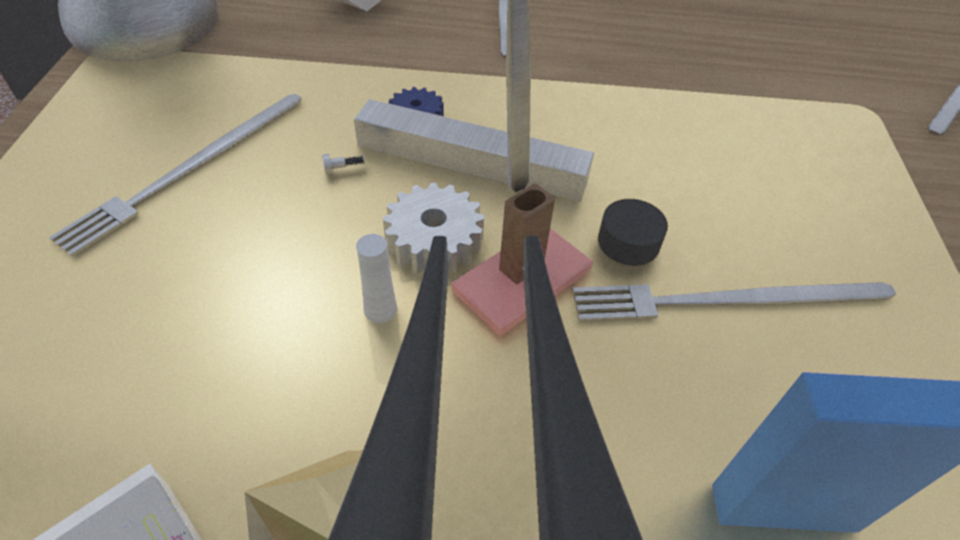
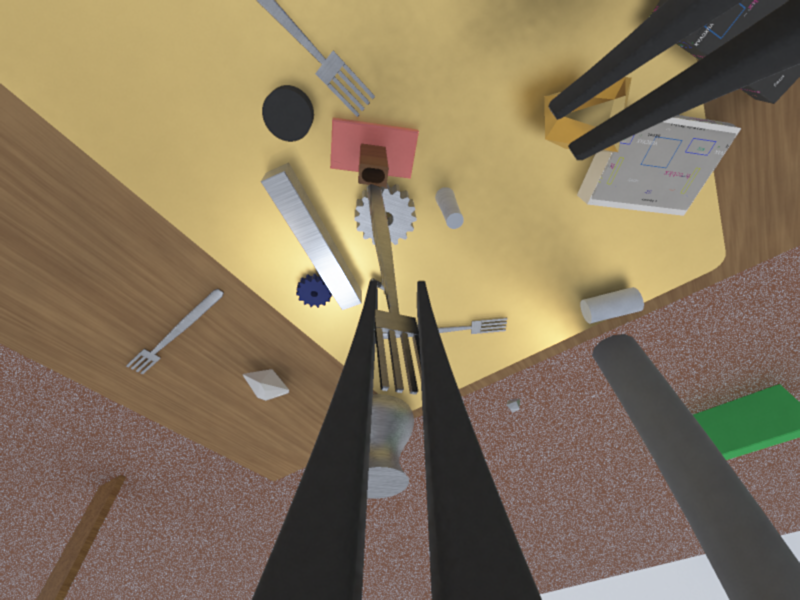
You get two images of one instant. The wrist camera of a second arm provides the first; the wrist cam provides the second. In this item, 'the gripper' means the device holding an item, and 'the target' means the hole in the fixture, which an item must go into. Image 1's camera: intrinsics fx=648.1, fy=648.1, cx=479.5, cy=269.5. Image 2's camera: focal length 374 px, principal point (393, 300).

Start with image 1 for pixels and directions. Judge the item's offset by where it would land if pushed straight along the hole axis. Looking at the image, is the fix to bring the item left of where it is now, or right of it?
The fix is to bring it right.
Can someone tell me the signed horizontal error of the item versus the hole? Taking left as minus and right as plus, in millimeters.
-5 mm
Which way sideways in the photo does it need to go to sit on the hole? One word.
right
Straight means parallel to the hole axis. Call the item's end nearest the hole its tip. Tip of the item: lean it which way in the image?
Left
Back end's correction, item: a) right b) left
a
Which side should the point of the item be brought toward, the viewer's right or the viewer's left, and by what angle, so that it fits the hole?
The viewer's left, 5°
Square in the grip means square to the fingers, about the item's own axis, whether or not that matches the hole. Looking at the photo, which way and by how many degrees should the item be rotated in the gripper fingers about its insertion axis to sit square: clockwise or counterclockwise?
counterclockwise, 22°
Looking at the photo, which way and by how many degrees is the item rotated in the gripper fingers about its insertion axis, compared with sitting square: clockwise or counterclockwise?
clockwise, 22°
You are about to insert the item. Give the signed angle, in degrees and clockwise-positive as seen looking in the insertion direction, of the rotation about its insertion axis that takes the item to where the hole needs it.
-13°
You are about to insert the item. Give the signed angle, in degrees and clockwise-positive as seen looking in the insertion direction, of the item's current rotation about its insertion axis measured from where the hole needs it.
+13°
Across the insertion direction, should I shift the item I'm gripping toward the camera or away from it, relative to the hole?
I should shift it toward the camera.
